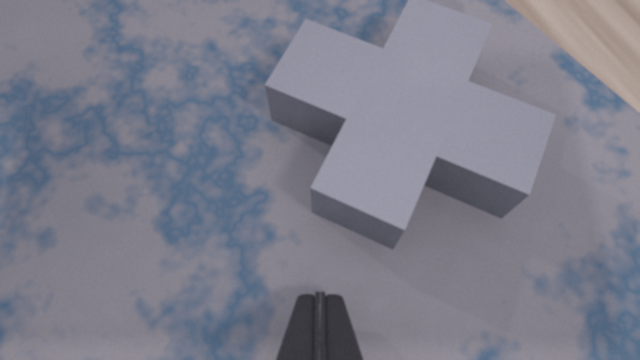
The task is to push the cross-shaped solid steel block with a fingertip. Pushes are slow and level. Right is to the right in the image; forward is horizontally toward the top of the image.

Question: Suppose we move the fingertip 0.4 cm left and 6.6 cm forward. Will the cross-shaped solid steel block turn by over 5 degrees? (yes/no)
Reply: yes

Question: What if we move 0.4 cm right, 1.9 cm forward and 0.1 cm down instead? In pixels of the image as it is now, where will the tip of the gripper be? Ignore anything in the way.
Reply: [333, 237]

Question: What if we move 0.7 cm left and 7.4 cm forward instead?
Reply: [297, 71]

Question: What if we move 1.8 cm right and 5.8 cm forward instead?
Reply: [379, 112]
